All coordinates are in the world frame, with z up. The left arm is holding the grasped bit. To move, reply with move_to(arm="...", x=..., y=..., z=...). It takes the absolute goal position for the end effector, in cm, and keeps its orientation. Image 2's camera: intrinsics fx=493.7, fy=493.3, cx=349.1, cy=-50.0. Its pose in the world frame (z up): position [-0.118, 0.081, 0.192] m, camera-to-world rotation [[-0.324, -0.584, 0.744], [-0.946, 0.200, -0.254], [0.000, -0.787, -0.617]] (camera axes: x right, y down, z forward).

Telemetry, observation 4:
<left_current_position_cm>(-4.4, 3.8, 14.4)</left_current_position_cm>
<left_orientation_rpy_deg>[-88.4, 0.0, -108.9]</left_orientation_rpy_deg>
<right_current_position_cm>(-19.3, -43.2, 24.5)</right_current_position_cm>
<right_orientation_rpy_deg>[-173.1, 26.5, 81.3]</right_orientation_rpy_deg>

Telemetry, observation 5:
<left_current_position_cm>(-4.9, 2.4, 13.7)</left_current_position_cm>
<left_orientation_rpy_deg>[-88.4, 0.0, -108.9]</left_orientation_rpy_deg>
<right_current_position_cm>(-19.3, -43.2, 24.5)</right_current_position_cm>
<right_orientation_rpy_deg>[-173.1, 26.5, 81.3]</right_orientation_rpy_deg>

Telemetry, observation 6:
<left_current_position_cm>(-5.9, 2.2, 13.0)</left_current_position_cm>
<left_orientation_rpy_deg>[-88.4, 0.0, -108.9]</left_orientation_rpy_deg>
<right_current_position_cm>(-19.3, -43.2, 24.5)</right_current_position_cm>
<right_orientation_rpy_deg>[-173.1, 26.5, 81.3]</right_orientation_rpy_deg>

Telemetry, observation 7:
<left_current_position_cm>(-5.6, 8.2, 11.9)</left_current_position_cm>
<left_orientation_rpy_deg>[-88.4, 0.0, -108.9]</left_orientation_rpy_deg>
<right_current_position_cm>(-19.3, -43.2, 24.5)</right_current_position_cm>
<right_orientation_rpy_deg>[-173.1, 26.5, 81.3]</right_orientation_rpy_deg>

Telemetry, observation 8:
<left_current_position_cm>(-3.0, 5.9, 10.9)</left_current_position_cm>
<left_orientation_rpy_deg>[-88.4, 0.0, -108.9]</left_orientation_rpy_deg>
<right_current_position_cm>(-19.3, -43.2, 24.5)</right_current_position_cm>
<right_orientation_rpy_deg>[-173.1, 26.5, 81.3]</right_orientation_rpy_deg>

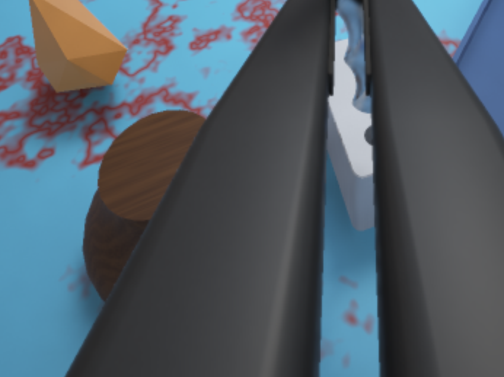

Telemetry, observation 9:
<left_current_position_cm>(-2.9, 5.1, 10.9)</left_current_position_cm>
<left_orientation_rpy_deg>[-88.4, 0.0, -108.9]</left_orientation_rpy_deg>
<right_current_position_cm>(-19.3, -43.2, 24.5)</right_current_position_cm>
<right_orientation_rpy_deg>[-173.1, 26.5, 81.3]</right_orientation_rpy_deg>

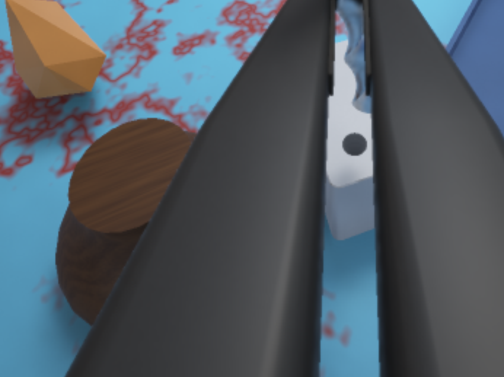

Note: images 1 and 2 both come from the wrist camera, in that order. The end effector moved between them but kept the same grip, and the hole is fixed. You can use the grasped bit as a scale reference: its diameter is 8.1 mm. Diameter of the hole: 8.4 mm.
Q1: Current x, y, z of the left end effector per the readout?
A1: (-2.9, 5.1, 10.9)
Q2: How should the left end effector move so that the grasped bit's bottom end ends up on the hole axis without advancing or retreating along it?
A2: move_to(arm="left", x=-2.7, y=5.4, z=10.9)
